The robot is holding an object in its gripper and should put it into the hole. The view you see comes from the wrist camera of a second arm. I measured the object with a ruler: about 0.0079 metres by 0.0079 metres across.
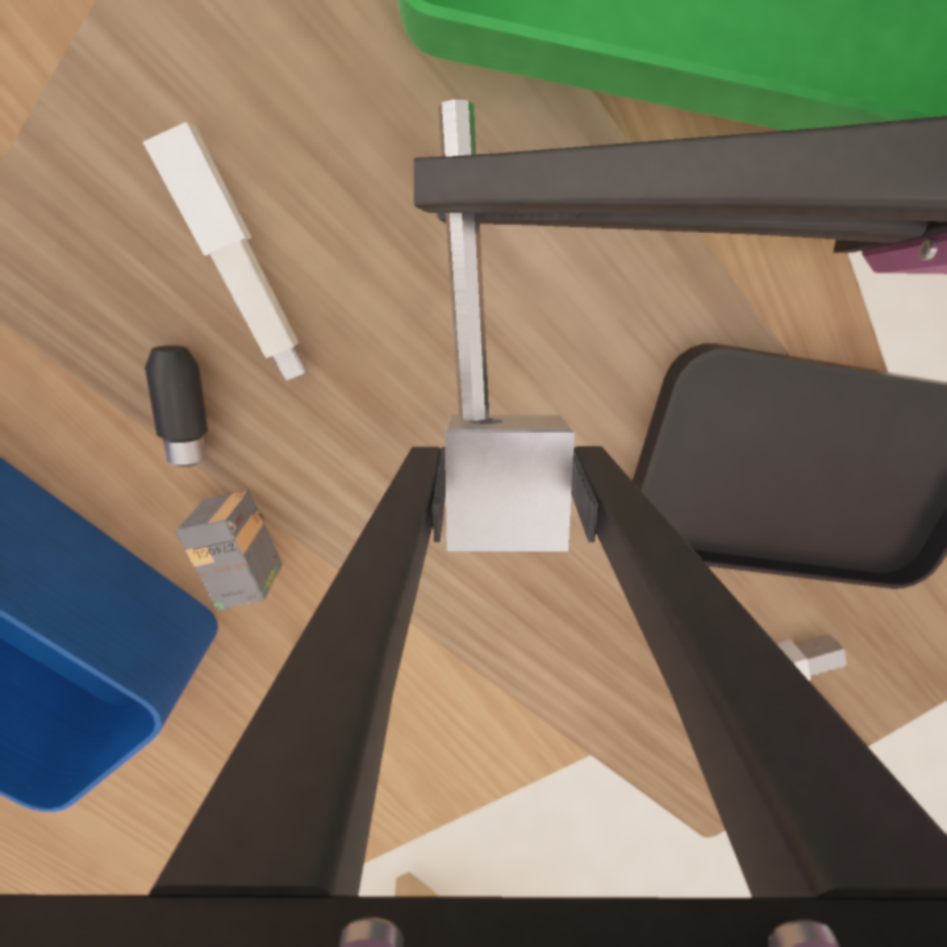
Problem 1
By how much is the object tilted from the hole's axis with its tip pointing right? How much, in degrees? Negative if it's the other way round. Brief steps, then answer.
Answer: Tip at x=474, y=417
50 mm back along its center line: x=462, y=222
If it were straight, that would be at x=474, y=223
The difference has a component of 11.2 px left
At about 3.95 px/mm, that's 11.2 / 3.95 = 2.8 mm
Its tail end leans asin(2.8 / 50) = 3° that way, so its tip points right
Answer: 3
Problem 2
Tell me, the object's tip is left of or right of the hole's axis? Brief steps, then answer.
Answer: Tip at x=474, y=417, hole at x=486, y=420
Gap along the axis ≈ 1.3 mm
Pushed straight in, it lands at x=474, y=421
Its miss has a component of 11.9 px left
Scale that way ≈ 3.53 px/mm
Offset = 11.9 / 3.53 = 3.4 mm
Answer: left
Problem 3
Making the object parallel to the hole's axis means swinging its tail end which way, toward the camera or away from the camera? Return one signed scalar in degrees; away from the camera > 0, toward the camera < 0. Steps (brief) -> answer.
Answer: If it were straight, the object would be seen about 78° from end-on
It's seen about 77° from end-on
Its tail end leans 78 - 77 = 1° toward the camera, so its tip points away from the camera
Answer: 1
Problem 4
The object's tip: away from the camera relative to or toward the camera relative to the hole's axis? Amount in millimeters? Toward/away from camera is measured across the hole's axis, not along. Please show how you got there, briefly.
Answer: Tip at x=474, y=417, hole at x=486, y=420
Gap along the axis ≈ 1.3 mm
Pushed straight in, it lands at x=474, y=421
Its miss has a component of 0.7 px toward the camera
Scale that way ≈ 0.73 px/mm
Offset = 0.7 / 0.73 = 1.0 mm
Answer: toward, 1.0 mm
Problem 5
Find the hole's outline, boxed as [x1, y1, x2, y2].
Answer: [470, 417, 502, 424]
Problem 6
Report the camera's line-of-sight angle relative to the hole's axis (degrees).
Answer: 78°
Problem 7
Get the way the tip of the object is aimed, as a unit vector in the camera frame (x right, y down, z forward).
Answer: [0.06, 0.94, 0.33]
